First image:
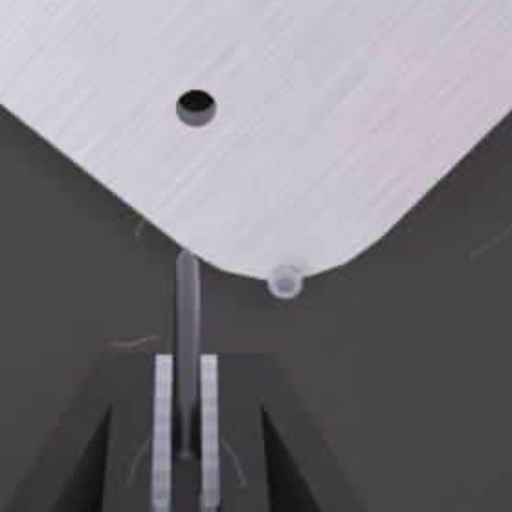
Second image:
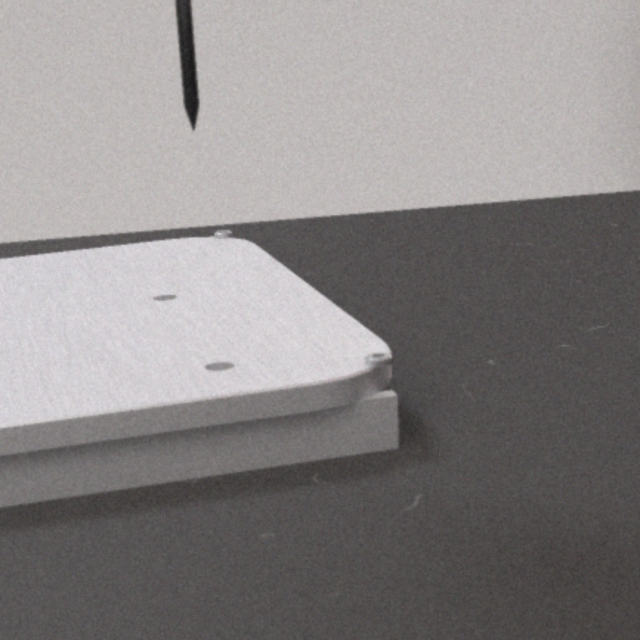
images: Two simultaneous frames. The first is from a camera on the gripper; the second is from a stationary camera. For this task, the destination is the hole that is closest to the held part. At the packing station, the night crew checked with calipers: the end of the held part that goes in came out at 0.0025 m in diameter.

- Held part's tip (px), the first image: (186, 248)
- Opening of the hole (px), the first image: (196, 108)
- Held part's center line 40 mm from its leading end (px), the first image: (186, 475)
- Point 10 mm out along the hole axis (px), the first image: (196, 140)
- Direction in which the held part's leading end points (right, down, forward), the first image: [-0.02, -0.32, 0.95]
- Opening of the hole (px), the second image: (219, 366)
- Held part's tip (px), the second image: (193, 130)
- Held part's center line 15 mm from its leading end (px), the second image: (185, 29)
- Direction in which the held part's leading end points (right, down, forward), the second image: [0.07, 0.91, 0.40]
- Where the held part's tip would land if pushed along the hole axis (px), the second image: (213, 367)
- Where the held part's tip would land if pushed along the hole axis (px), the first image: (187, 104)
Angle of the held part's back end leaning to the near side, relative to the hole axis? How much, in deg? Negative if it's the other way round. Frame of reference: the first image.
0
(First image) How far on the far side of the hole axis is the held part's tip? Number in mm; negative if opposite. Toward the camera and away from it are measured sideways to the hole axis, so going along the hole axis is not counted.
-1
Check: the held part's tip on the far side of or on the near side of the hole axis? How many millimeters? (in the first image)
Near side, 1 mm
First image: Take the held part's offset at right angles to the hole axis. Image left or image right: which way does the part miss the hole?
Image left
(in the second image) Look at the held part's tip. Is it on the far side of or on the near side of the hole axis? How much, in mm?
Near side, 1 mm
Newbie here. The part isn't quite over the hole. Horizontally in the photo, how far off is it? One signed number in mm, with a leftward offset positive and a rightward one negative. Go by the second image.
+1 mm
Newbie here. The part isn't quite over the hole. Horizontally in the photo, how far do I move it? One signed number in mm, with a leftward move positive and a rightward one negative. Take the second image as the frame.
-1 mm
